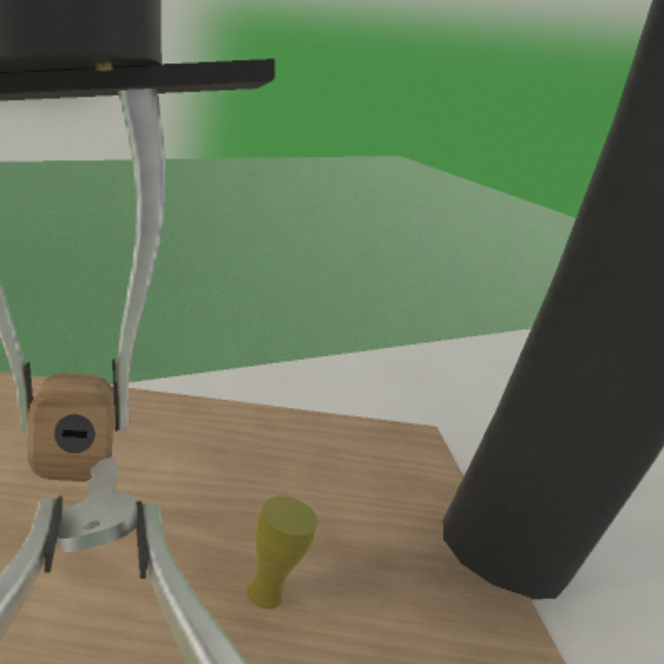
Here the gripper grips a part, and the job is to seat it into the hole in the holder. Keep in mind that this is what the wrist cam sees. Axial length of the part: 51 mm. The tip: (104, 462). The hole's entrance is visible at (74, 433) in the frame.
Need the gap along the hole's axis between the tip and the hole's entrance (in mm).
29.6 mm
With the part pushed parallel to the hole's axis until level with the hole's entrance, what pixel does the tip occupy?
(105, 434)
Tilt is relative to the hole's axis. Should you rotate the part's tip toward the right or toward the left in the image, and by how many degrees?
Toward the left, 2°
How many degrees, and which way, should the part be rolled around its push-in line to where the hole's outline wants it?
20° clockwise.
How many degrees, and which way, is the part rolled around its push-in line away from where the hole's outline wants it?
20° counterclockwise.
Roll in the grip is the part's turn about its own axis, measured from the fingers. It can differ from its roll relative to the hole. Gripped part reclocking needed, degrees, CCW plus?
-20°
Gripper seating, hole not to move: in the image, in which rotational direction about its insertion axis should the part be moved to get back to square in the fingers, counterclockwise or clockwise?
Clockwise
